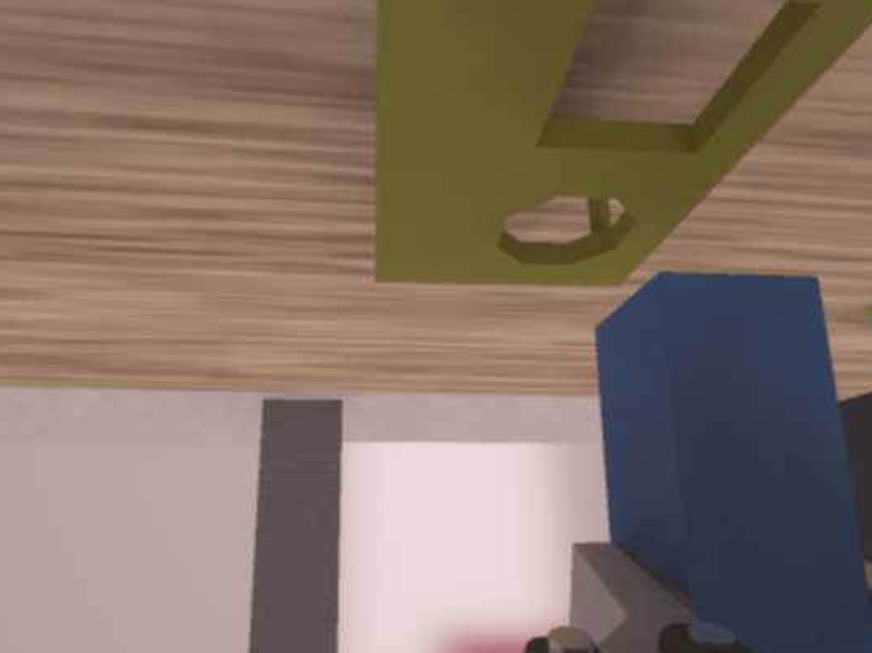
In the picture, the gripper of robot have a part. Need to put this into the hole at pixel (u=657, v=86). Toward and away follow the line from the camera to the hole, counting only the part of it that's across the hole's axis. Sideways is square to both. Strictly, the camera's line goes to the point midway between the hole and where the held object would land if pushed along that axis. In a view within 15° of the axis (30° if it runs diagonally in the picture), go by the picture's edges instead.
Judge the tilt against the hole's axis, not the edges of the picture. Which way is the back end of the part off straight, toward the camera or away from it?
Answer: Away from the camera, by 2°.
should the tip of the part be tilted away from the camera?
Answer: yes
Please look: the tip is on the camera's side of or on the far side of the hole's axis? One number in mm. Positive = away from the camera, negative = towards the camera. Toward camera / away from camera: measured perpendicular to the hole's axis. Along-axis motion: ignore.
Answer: 33.0
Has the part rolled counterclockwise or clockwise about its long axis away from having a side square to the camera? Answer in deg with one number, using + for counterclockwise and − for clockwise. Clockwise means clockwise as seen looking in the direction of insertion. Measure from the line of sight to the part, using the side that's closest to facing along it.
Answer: -31
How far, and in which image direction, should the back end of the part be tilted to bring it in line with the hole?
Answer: 2° to the right
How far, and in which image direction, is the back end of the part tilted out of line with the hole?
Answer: 2° to the left
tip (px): [693, 302]
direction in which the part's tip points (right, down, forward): [0.00, -0.98, 0.21]
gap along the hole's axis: 18.4 mm
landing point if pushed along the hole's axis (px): [679, 208]
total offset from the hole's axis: 33.0 mm
